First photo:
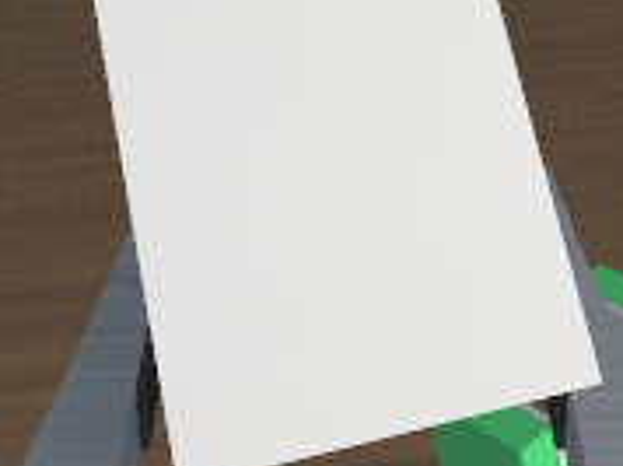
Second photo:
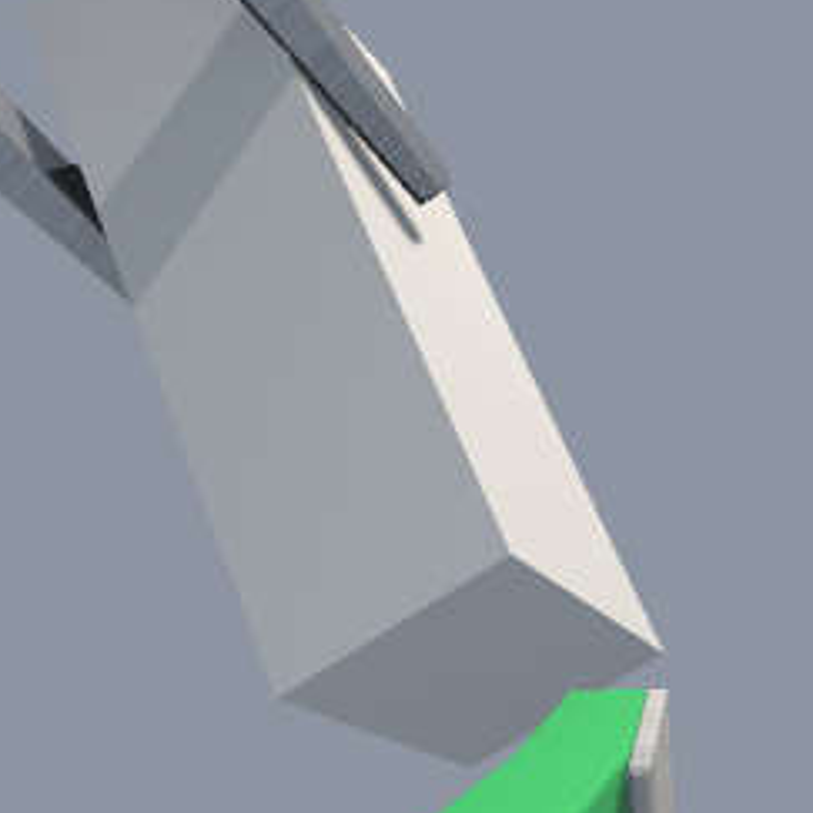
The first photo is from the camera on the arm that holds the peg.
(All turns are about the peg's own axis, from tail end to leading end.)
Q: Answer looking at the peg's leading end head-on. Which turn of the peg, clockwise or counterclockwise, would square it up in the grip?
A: Counterclockwise

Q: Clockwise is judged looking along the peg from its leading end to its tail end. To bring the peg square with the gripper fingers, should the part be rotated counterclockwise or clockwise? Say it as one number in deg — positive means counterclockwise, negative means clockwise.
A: 13

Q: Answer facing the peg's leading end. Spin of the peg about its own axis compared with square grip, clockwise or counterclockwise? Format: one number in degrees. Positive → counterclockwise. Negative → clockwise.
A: -13
